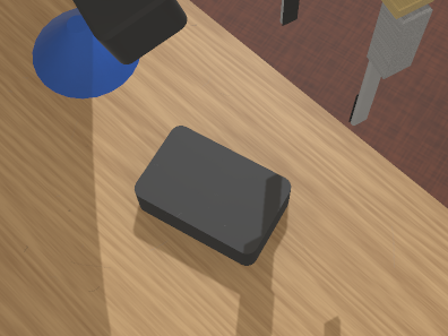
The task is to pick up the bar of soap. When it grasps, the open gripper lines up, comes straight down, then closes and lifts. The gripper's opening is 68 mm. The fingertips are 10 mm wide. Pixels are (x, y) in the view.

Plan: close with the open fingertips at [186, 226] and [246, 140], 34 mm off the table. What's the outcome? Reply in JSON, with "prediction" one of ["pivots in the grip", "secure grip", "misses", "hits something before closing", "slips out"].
{"prediction": "misses"}
